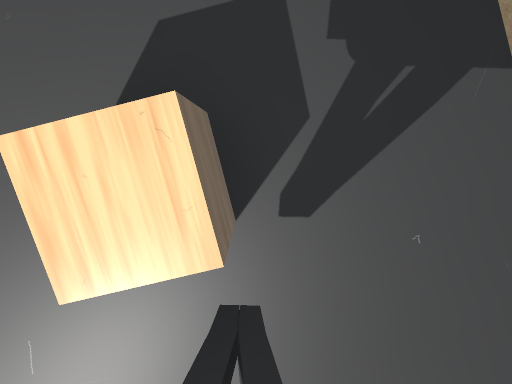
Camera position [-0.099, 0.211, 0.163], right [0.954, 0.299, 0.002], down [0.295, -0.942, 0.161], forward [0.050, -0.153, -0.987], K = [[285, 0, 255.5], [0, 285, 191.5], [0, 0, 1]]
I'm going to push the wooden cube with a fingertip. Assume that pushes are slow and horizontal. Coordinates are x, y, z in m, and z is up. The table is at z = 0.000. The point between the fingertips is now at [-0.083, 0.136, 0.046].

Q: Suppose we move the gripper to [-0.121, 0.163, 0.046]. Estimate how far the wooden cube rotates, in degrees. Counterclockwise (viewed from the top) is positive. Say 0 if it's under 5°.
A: 0
